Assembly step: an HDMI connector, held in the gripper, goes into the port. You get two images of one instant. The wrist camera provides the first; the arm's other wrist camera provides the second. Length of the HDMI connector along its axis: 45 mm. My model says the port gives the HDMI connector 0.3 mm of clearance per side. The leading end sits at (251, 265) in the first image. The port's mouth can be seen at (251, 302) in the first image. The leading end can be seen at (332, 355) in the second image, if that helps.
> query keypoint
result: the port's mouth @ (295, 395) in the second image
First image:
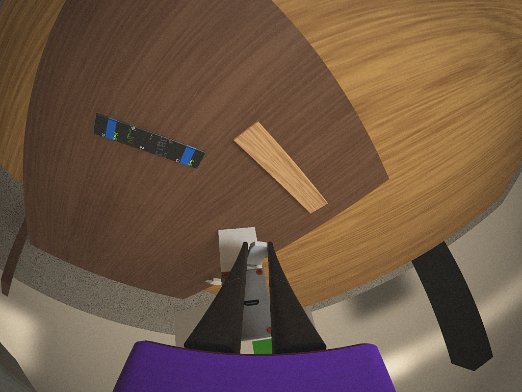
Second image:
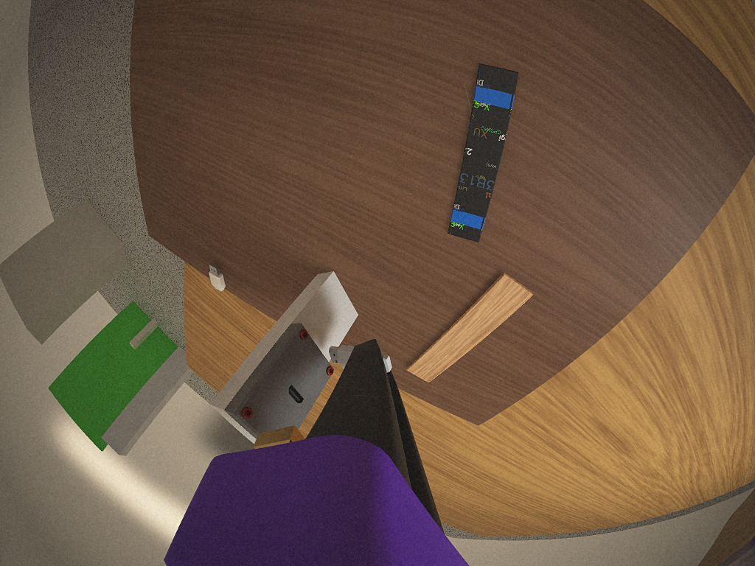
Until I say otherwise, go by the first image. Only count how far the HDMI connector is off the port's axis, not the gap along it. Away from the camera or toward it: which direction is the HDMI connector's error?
Away from the camera.
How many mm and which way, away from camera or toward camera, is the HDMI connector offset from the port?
42.0 mm away from the camera.
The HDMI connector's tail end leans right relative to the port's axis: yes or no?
yes
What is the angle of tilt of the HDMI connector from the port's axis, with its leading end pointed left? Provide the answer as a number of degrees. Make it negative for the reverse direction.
9
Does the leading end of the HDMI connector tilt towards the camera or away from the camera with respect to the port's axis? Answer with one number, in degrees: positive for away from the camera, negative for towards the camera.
-1
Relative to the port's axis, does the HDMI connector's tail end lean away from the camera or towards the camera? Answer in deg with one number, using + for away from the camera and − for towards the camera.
1
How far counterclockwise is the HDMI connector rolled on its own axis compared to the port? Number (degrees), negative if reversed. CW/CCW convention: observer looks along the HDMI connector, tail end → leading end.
-9
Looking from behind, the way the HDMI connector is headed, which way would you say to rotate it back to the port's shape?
Counterclockwise.
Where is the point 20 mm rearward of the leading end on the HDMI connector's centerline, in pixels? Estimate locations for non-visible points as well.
(255, 256)
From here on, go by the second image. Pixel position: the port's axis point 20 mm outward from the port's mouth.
(318, 399)
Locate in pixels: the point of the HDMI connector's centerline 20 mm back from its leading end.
(355, 359)
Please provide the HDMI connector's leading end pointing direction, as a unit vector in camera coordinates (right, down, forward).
[-0.89, -0.01, 0.46]
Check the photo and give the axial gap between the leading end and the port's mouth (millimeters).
2.2
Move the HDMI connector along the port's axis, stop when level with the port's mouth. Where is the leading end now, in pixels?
(329, 355)
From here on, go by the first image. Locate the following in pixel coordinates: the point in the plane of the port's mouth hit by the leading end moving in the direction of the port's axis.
(251, 266)
